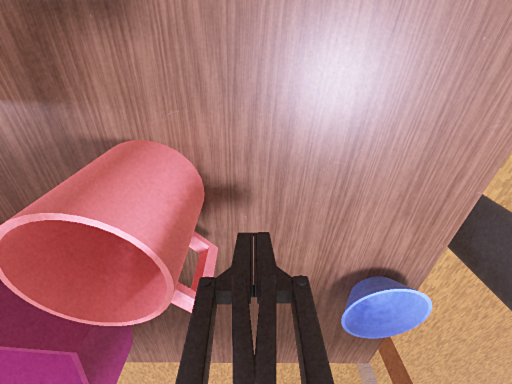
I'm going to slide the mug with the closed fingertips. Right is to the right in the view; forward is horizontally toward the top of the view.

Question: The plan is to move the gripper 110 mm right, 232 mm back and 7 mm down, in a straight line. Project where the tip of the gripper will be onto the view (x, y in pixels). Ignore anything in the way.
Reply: (348, 380)

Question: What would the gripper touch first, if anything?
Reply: Nothing
